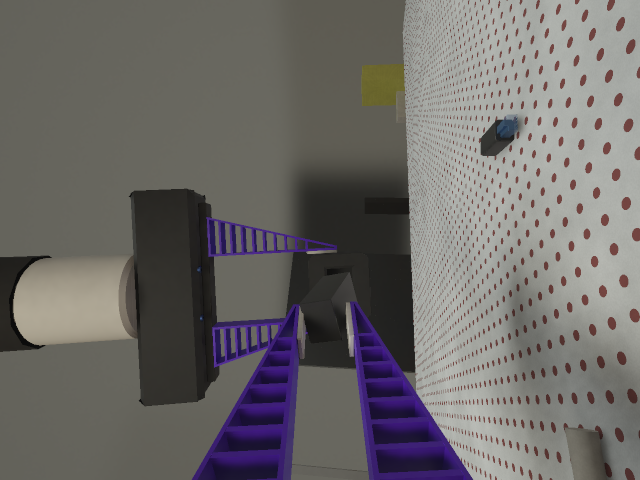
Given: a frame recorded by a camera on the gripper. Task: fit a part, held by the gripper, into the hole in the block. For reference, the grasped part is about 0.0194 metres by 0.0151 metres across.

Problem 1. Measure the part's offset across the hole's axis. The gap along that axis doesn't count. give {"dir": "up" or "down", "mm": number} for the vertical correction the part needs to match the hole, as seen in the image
{"dir": "down", "mm": 3.8}
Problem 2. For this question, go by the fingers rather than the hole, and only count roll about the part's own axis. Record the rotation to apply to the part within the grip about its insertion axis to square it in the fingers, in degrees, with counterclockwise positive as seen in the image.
-12°
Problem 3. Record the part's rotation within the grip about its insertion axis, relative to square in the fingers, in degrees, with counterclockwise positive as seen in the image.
+12°
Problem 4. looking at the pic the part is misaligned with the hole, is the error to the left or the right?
to the left
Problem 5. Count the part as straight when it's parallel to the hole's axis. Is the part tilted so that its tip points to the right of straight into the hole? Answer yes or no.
yes
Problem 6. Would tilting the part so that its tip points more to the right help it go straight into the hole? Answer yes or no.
no
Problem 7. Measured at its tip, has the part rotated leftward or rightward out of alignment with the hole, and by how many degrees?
Rightward, 16°
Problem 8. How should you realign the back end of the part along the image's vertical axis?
Tilt it up
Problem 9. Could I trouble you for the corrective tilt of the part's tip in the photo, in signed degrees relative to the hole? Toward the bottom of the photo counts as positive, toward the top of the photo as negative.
+13°
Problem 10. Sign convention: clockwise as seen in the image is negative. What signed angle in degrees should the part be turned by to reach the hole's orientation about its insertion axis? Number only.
-10
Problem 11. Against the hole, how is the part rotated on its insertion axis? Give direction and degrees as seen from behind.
Anticlockwise 10°
